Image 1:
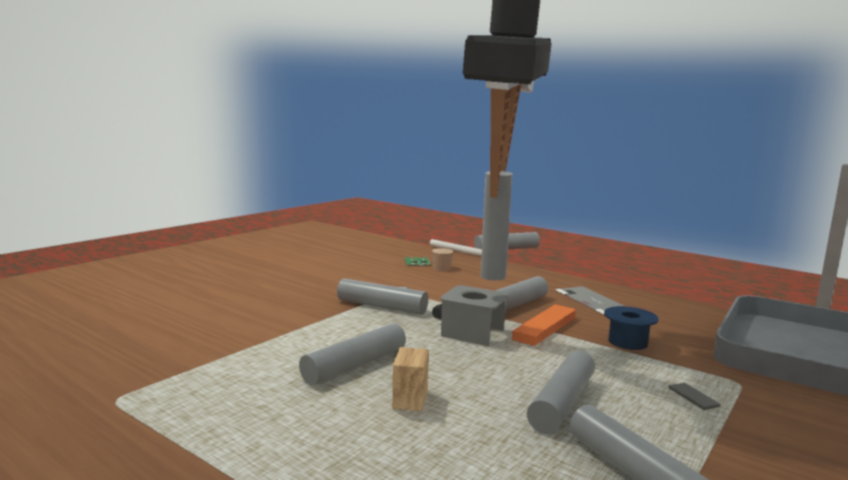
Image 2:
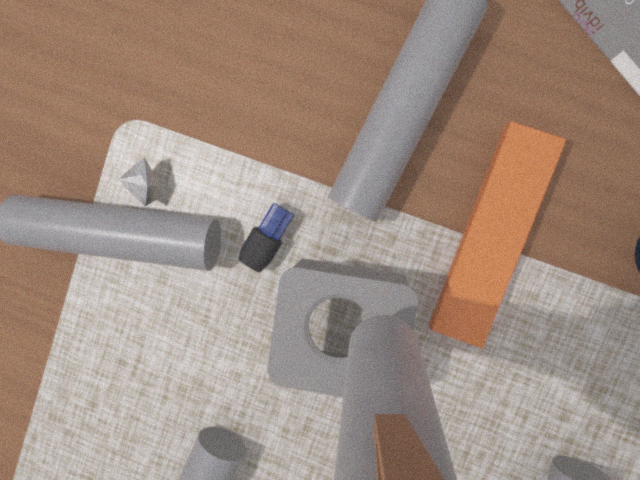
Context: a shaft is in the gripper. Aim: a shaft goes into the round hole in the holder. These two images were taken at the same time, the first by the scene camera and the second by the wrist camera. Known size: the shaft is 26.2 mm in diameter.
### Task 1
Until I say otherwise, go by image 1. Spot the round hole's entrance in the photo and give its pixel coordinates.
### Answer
(474, 294)
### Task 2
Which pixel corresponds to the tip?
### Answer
(493, 276)
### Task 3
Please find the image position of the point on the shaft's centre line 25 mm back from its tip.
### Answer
(494, 253)
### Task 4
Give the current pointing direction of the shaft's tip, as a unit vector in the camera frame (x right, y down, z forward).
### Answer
[-0.02, 0.96, 0.27]
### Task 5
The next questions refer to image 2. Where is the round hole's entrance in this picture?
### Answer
(339, 328)
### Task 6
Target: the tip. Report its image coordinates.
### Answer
(383, 348)
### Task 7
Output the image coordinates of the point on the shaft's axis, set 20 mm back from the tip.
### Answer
(385, 369)
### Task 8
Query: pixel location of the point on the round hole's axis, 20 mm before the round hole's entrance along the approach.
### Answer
(335, 342)
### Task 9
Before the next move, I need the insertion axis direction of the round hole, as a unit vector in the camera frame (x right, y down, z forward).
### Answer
[0.12, -0.09, 0.99]
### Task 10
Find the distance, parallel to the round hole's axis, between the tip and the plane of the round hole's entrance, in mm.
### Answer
22 mm
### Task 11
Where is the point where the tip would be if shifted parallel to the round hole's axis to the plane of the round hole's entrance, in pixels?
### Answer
(382, 331)
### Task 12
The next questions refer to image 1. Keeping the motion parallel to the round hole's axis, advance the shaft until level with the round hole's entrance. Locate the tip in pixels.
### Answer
(492, 297)
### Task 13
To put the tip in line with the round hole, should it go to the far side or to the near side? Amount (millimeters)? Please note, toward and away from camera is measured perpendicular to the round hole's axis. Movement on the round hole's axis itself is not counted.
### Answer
4 mm to the far side
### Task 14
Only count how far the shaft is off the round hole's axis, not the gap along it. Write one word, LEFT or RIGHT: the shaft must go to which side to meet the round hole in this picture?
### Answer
LEFT
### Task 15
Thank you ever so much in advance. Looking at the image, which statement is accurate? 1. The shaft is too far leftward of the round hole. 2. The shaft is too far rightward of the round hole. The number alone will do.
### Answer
2
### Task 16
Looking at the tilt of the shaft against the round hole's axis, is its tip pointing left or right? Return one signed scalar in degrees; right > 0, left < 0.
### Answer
0.1
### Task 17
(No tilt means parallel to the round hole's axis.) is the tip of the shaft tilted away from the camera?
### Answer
yes
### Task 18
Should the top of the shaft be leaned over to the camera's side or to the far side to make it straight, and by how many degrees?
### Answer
To the far side, 2.6 degrees.
